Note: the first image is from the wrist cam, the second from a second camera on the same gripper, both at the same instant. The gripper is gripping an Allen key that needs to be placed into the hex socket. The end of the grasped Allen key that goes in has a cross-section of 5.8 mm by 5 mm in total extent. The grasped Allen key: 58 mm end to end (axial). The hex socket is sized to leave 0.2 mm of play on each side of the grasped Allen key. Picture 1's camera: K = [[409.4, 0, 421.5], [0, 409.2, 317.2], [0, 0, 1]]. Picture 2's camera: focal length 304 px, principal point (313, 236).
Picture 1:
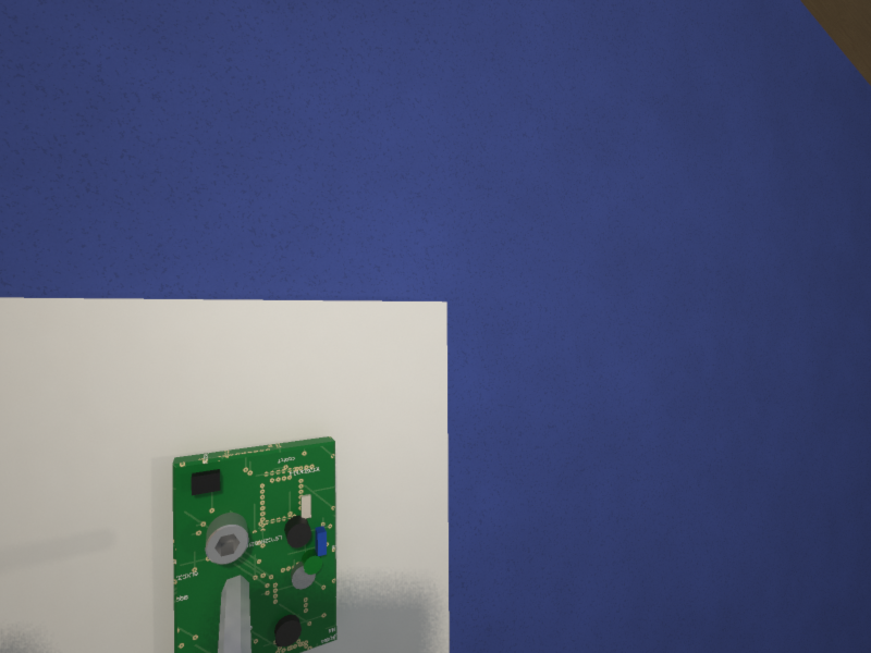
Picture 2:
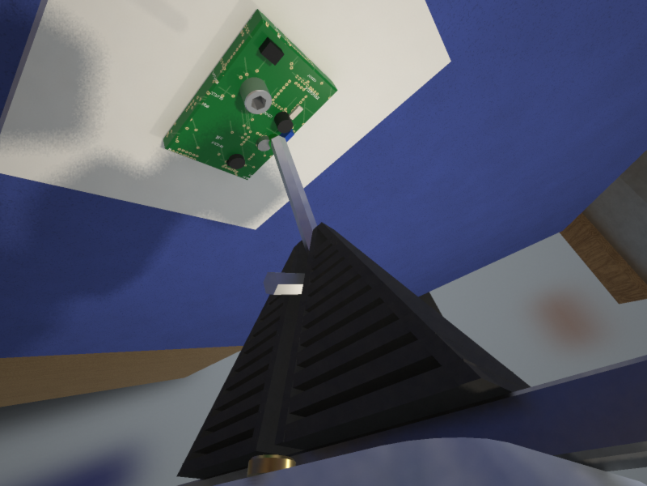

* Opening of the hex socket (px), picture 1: (227, 545)
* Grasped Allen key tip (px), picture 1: (235, 586)
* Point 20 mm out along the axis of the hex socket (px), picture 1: (228, 589)
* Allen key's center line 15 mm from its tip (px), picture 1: (234, 635)
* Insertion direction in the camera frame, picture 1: [-0.44, 0.00, 0.90]
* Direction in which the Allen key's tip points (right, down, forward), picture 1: [-0.41, -0.03, 0.91]
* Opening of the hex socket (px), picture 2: (258, 103)
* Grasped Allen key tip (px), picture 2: (277, 141)
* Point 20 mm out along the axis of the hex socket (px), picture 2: (273, 139)
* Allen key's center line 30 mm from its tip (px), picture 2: (301, 208)
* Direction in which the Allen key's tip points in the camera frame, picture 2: [-0.30, -0.84, 0.44]
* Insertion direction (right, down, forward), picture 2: [-0.34, -0.84, 0.43]
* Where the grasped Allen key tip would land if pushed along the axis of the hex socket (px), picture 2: (262, 104)
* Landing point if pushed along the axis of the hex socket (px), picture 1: (233, 542)
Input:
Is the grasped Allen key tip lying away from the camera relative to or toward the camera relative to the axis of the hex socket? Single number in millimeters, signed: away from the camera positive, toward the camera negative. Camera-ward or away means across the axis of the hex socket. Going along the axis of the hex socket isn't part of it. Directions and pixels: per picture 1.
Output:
-0.4
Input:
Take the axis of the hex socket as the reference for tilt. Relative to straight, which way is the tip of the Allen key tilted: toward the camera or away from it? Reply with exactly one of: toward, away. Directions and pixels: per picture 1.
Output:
toward
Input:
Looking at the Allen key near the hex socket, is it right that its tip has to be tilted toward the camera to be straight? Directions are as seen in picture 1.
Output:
No
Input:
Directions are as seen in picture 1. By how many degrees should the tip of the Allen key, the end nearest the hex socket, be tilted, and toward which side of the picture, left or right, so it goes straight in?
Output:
2.1° to the left
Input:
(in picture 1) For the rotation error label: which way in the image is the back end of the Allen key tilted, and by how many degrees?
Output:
Left, 2.1°
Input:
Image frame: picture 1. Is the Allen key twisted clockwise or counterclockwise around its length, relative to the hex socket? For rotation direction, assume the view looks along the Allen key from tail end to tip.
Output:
Counterclockwise
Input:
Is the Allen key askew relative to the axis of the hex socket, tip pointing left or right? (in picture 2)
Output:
Right
